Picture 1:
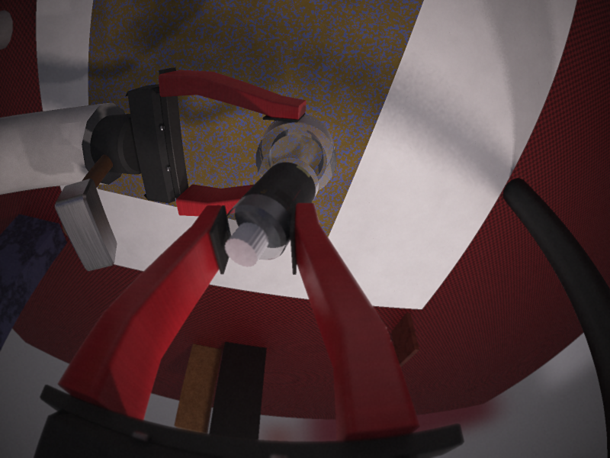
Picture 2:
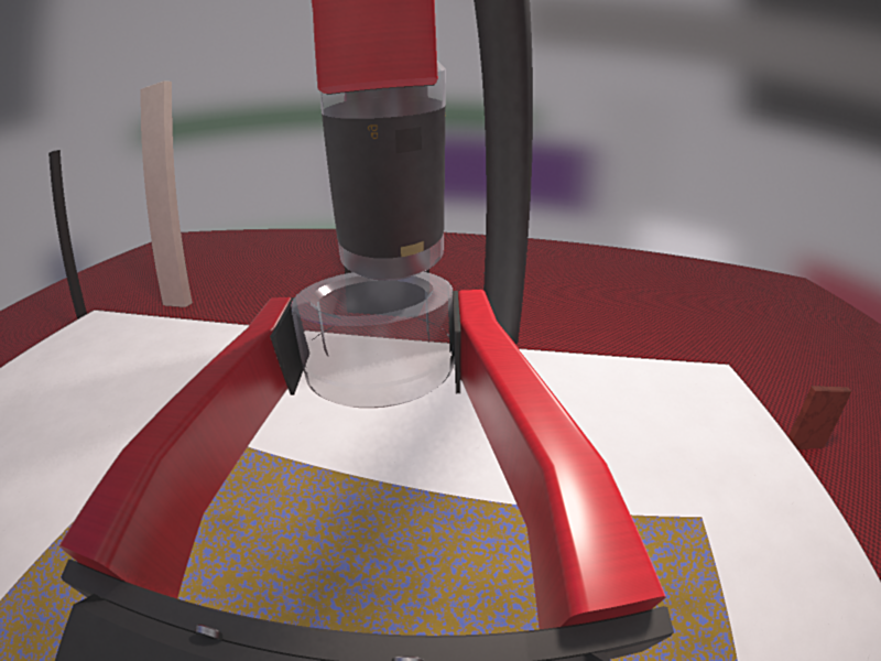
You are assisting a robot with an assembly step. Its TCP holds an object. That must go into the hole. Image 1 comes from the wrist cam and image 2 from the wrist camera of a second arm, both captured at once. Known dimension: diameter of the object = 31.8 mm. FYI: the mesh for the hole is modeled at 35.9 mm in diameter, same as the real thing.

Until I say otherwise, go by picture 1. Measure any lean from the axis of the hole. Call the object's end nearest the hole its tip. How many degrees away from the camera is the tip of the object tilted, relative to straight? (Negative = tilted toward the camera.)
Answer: -3°
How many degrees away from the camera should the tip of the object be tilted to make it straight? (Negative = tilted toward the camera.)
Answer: 3°
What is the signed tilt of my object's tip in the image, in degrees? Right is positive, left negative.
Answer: 17°
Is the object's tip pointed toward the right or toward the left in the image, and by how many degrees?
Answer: Toward the right, 17°
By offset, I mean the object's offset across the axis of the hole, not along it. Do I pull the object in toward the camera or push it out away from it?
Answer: Pull it in toward the camera, 7.6 mm.
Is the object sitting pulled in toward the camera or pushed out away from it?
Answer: Pushed out away from the camera, 7.6 mm.
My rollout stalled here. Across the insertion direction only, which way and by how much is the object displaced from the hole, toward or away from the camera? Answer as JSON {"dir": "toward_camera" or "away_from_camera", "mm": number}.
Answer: {"dir": "away_from_camera", "mm": 7.6}
